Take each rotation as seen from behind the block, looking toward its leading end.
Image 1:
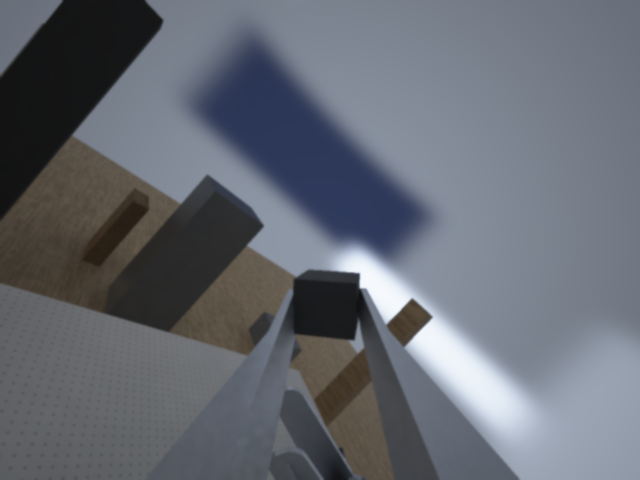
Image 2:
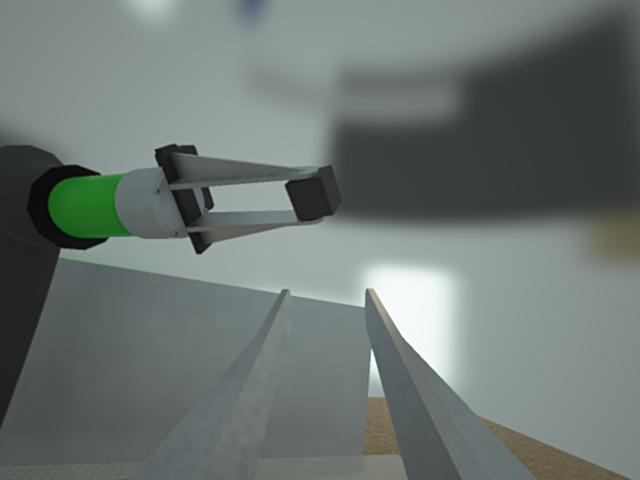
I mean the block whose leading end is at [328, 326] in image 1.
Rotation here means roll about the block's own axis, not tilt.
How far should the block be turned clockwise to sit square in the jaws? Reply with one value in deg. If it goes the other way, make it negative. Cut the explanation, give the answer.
-10
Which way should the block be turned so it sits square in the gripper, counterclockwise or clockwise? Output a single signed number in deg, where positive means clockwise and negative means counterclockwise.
-10
